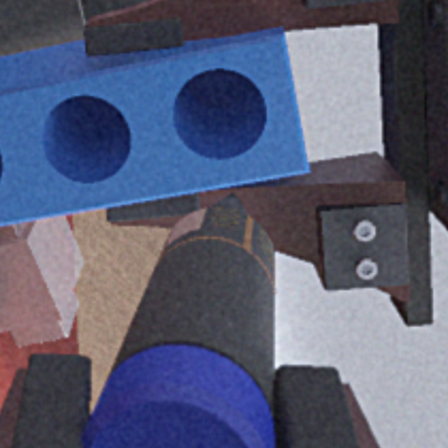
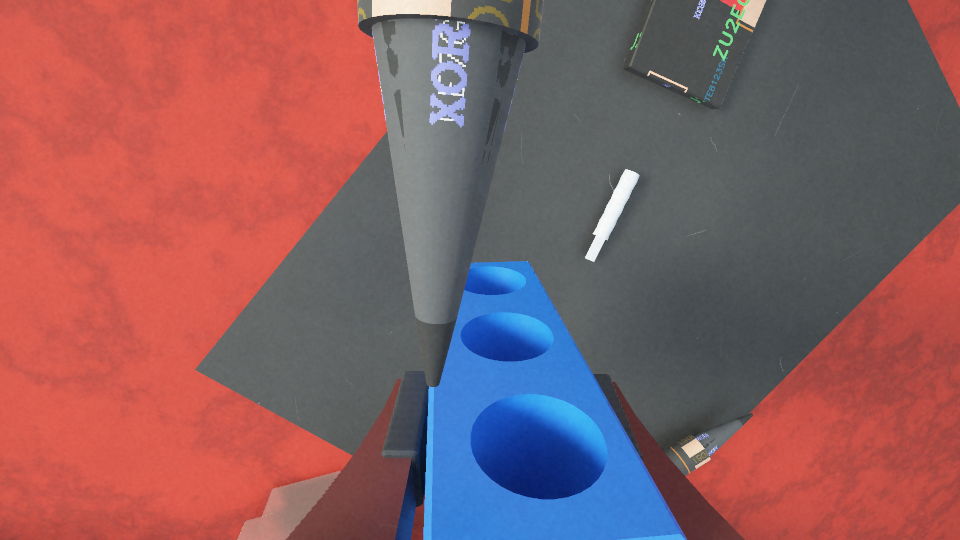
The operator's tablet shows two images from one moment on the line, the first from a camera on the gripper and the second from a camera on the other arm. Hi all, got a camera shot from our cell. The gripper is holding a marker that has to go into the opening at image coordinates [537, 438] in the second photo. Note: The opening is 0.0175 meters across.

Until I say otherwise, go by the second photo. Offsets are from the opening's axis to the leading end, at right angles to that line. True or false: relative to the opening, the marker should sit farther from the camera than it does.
True
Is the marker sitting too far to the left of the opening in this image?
Yes
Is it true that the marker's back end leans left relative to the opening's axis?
No
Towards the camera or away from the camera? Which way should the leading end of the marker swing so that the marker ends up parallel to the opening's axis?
Away
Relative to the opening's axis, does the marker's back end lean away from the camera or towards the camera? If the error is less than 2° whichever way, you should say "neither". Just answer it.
Away
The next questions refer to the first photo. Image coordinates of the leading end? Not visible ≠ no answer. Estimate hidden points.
(232, 197)
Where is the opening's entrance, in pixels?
(219, 114)
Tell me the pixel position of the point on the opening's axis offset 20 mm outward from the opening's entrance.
(218, 142)
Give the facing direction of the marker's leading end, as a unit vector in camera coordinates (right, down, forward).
[0.18, -0.18, 0.97]
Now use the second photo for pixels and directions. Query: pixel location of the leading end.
(432, 383)
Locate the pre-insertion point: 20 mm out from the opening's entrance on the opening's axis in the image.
(547, 301)
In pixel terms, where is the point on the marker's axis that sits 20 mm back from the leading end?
(441, 217)
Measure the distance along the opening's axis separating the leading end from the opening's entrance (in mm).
9.6
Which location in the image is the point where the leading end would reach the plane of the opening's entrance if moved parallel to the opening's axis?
(436, 444)
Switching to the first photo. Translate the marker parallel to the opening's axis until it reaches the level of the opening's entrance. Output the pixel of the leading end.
(232, 180)
